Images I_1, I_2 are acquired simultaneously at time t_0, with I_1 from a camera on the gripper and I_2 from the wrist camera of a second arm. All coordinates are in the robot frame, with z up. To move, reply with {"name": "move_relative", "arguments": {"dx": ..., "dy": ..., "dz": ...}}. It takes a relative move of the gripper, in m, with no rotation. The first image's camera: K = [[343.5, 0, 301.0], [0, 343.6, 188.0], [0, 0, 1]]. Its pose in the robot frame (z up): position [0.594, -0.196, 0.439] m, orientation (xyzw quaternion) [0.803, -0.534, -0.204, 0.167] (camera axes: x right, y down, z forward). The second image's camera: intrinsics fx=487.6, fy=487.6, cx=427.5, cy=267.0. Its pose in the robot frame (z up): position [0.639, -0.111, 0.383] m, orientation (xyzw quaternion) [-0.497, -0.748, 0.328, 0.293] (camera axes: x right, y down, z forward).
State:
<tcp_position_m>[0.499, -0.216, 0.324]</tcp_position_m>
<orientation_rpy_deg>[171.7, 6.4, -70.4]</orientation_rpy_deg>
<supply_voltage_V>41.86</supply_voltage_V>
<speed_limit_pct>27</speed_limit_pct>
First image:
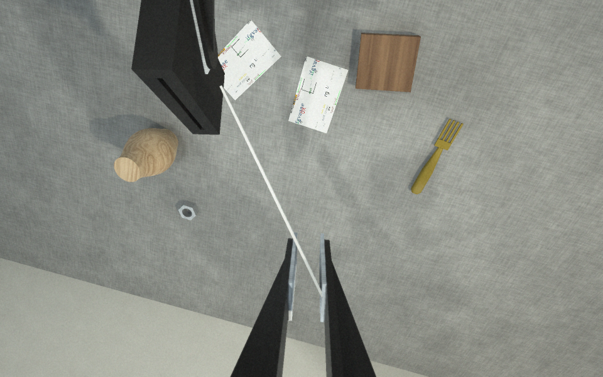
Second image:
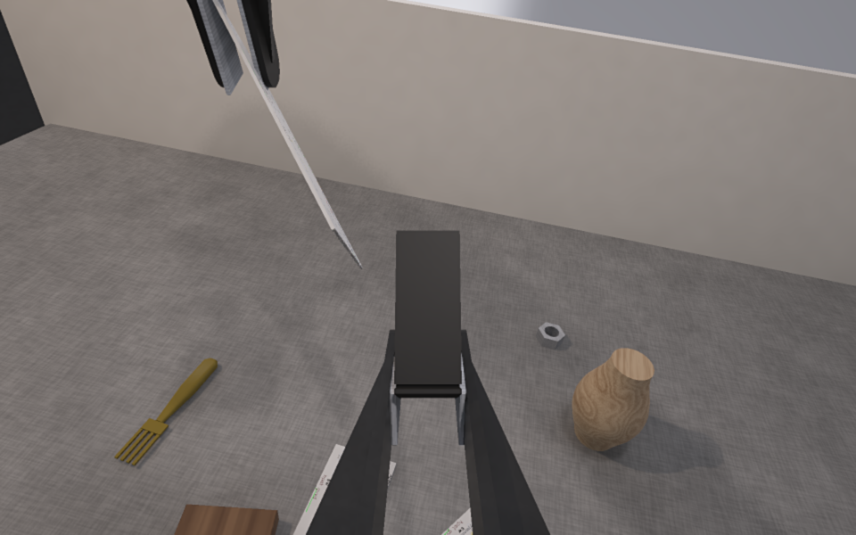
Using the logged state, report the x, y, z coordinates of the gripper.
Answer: [0.499, -0.216, 0.324]
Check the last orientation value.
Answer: [171.7, 6.4, -70.4]
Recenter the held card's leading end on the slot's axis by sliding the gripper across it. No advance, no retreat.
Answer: {"name": "move_relative", "arguments": {"dx": -0.008, "dy": 0.022, "dz": 0.002}}
